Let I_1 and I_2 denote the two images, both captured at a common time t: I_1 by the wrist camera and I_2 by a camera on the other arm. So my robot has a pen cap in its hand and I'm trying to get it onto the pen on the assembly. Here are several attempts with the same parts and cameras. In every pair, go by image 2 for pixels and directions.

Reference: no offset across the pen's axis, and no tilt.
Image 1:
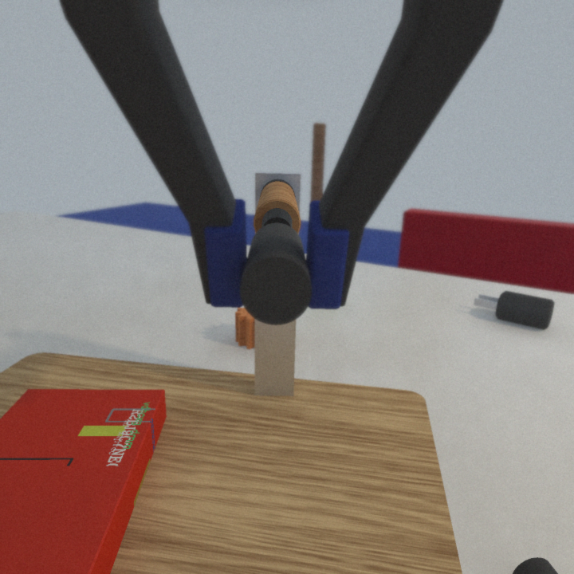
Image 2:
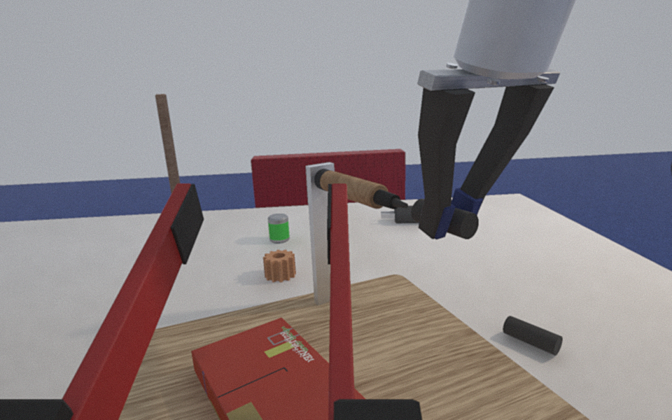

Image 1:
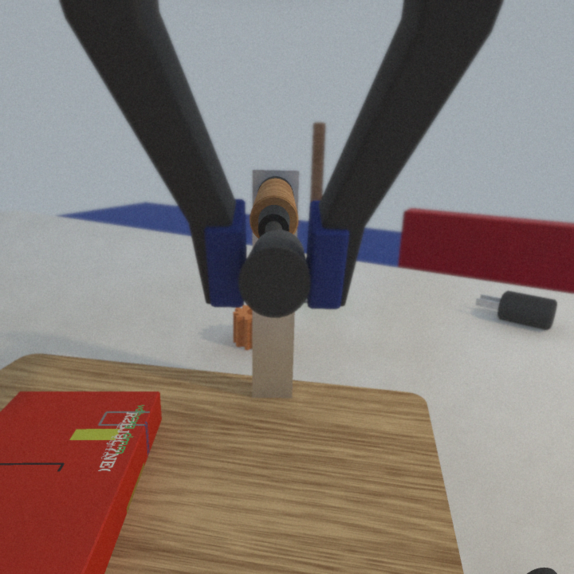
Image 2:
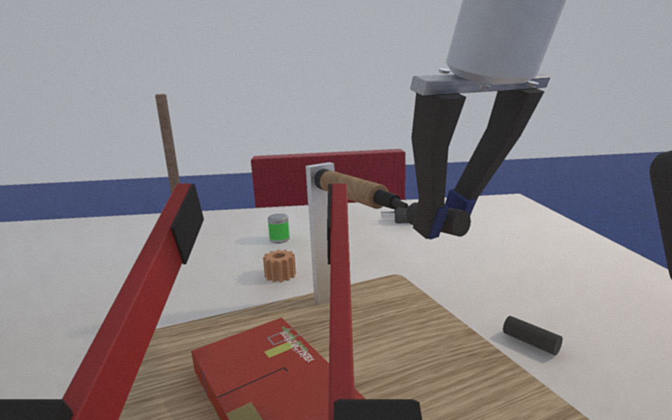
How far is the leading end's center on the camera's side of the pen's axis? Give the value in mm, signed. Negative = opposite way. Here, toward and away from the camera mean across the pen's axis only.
-3.1
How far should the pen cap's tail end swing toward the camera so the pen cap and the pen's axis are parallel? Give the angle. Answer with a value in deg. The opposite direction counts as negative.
-3.6
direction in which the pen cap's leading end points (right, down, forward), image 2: [-0.51, -0.14, 0.85]

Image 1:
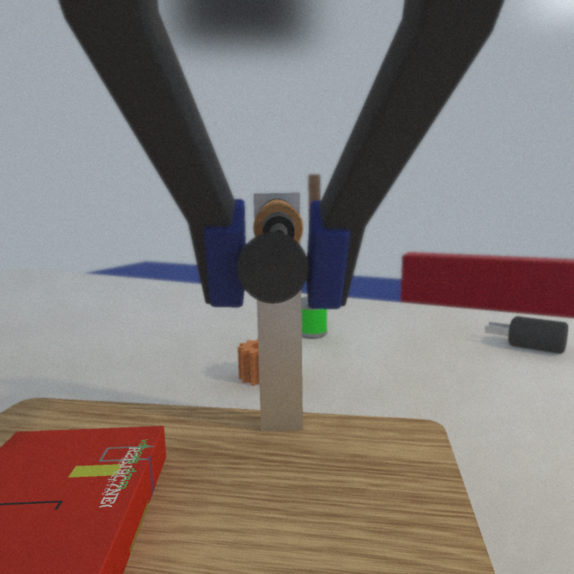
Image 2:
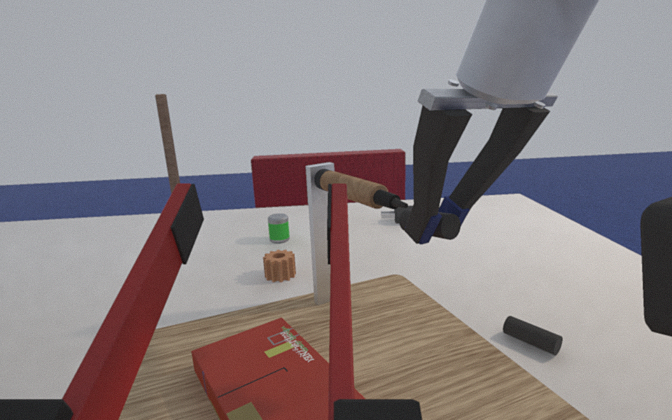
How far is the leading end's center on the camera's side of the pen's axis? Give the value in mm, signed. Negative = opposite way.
-4.2
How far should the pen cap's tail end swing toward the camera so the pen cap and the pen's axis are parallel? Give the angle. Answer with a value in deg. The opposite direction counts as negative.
-7.0
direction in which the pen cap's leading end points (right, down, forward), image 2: [-0.48, -0.08, 0.87]
